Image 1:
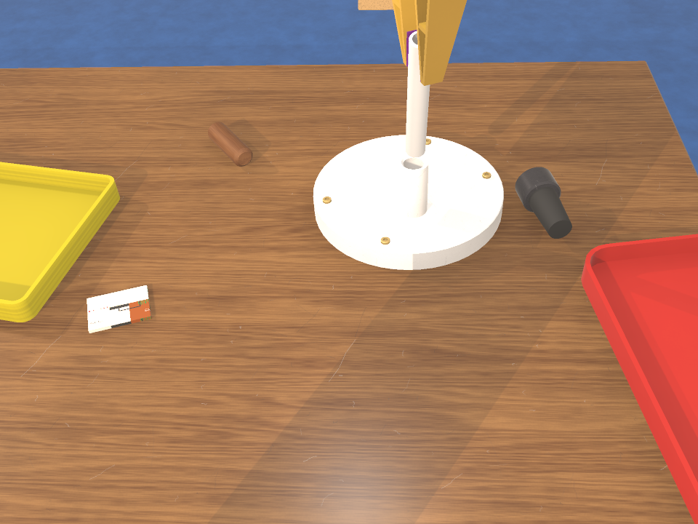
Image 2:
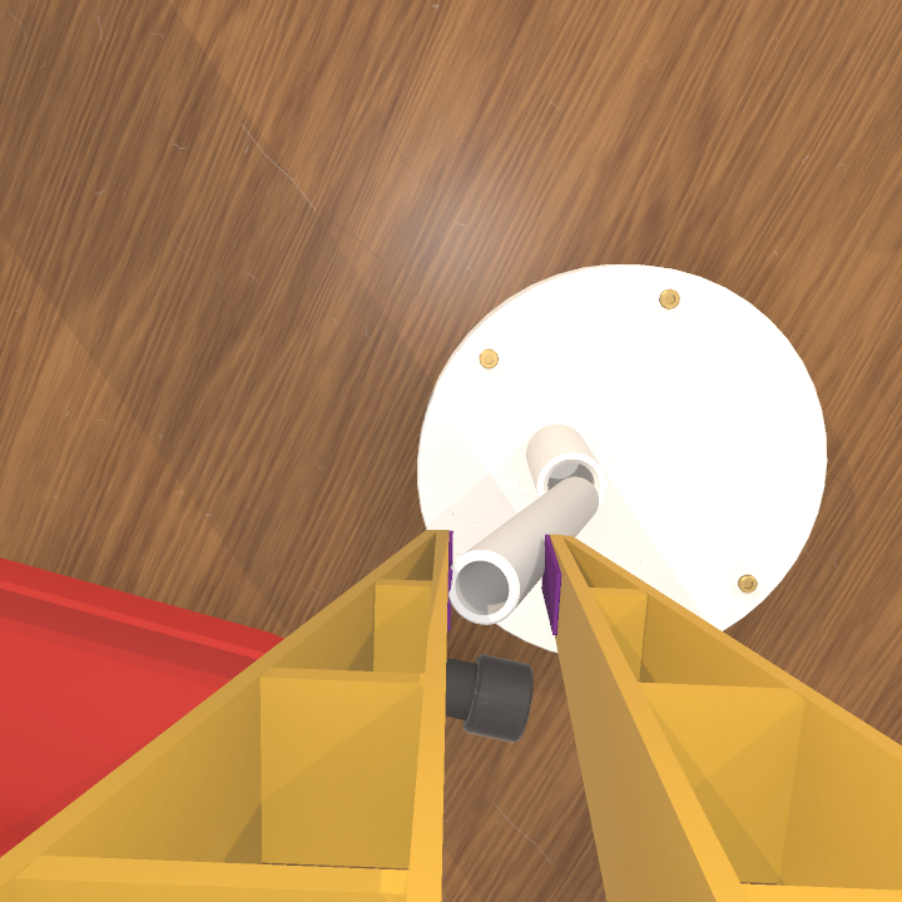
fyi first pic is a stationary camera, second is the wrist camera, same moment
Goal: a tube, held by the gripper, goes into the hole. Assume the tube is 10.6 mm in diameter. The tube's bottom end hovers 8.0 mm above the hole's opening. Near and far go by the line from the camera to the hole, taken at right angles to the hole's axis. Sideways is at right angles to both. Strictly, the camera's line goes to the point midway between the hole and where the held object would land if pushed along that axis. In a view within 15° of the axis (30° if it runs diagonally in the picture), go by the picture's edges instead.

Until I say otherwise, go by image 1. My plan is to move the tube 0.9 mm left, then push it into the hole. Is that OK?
Not yet. Tilt the tube's rear end 18.3° farther from the camera, pivoting on its tip. Then make that move, and push it straight in.
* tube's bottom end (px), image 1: (415,149)
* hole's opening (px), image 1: (413,162)
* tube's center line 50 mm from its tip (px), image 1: (418,86)
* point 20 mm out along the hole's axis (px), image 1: (414,130)
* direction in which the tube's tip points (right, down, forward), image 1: [0.04, 0.47, 0.88]
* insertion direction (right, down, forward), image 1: [0.04, 0.73, 0.69]
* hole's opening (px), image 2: (571,486)
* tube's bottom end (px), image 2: (575,500)
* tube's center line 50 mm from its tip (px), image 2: (529,543)
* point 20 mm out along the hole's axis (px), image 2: (583,512)
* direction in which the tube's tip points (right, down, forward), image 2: [0.30, -0.09, 0.95]
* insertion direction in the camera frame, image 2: [0.01, -0.23, 0.97]
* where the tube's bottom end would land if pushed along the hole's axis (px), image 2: (571,490)
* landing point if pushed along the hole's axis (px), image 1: (415,161)
